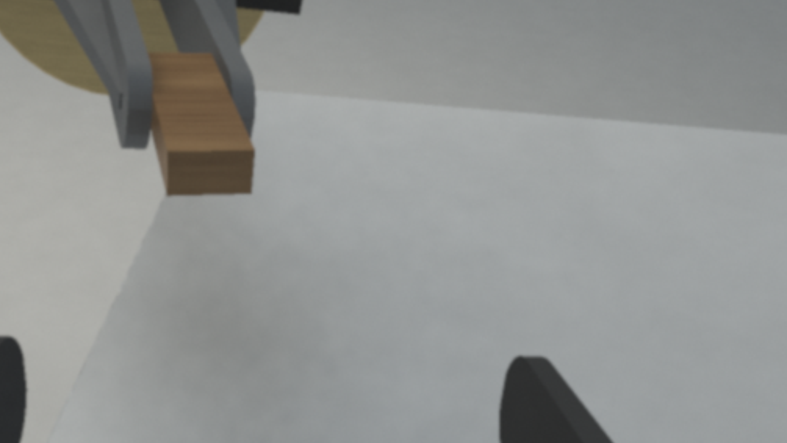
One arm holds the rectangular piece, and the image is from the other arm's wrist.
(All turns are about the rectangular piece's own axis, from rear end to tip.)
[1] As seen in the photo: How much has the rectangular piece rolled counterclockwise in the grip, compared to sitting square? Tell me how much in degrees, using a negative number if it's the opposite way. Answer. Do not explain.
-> 4.9

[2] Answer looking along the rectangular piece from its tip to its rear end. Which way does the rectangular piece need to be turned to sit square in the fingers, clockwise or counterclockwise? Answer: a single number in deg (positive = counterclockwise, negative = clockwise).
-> -4.9

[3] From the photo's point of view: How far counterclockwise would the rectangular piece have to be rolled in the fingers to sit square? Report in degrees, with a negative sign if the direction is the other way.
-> -4.9
